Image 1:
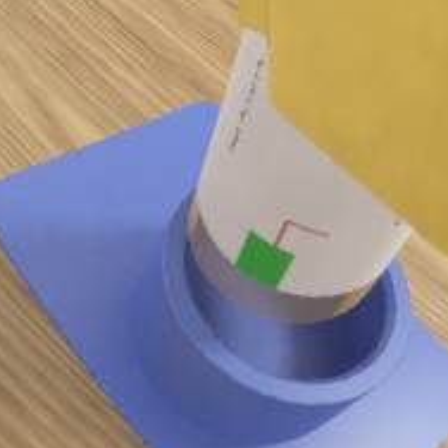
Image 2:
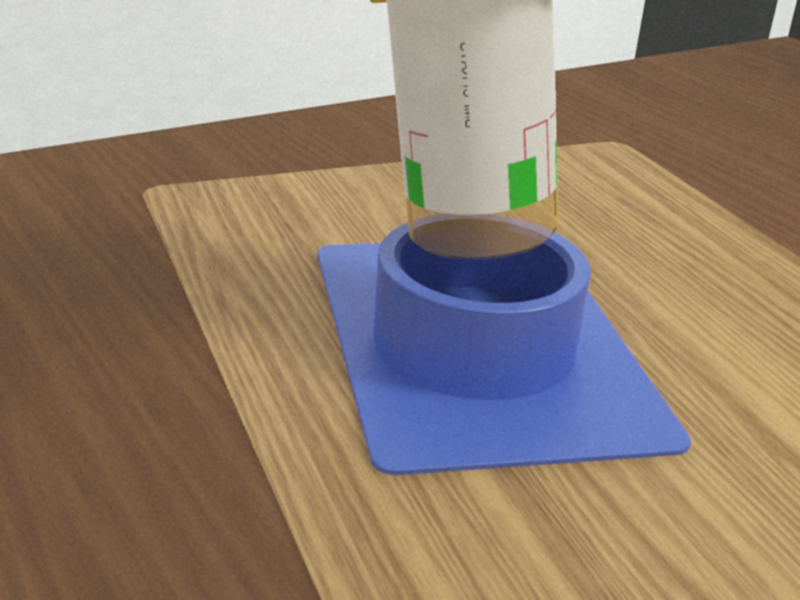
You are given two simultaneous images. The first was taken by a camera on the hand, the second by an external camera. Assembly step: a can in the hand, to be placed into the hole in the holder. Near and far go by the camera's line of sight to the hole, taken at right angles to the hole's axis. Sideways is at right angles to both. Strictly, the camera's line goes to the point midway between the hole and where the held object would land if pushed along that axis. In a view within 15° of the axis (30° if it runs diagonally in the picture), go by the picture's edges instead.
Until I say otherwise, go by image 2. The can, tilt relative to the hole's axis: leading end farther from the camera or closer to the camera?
Closer
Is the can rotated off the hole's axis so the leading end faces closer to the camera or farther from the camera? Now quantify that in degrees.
Closer, 2°
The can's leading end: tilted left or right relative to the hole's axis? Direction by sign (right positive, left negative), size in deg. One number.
9
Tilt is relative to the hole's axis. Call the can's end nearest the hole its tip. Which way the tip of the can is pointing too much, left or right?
It points too much to the right.
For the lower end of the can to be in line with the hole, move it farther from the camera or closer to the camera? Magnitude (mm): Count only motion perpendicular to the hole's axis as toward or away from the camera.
Closer, 10 mm
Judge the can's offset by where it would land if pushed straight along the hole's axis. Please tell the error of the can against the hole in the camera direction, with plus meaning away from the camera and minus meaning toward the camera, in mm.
+10 mm
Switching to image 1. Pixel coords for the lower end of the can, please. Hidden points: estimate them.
[284, 238]
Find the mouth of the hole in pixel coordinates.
[295, 277]
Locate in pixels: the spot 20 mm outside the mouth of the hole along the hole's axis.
[328, 239]
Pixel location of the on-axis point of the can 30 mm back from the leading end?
[317, 174]
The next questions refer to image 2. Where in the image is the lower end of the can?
[483, 230]
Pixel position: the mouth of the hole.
[484, 257]
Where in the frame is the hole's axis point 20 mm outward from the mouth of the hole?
[490, 206]
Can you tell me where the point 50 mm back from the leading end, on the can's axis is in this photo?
[475, 94]
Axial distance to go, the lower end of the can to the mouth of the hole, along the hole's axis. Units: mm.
6 mm
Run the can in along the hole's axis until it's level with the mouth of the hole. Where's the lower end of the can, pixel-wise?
[481, 245]
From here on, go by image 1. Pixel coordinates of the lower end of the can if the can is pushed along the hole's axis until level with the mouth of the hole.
[276, 249]
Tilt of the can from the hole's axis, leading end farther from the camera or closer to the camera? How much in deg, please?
Farther, 7°
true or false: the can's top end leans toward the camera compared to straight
true
